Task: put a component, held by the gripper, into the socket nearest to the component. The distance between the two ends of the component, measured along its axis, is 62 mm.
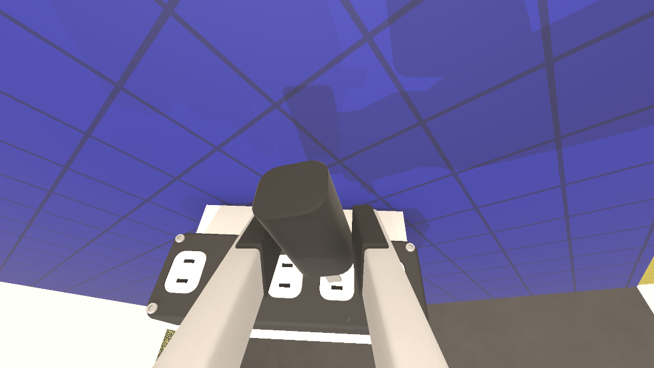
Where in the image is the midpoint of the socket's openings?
(337, 277)

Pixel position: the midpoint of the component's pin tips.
(335, 268)

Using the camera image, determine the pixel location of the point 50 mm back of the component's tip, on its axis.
(301, 207)

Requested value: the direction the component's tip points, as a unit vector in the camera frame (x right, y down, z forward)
[0.26, 0.66, 0.71]

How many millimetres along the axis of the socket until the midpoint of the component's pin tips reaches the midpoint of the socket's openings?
42.0 mm

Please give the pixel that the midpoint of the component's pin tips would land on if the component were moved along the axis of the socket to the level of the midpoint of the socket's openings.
(334, 288)

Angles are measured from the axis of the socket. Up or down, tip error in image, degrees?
Down 7°

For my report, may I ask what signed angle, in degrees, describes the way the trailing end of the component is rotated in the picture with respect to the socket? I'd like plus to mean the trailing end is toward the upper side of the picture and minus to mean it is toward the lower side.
+7°

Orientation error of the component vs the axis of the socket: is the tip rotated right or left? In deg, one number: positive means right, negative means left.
+14

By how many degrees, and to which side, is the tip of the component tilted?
14° to the right

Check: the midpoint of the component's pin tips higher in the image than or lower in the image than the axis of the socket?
lower

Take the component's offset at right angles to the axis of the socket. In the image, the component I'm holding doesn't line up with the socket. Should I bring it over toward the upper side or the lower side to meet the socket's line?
upper

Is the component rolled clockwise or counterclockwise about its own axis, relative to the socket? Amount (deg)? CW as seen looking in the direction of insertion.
counterclockwise, 3°

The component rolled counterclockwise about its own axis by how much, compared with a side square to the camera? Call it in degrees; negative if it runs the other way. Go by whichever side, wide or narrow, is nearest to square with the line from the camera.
-27
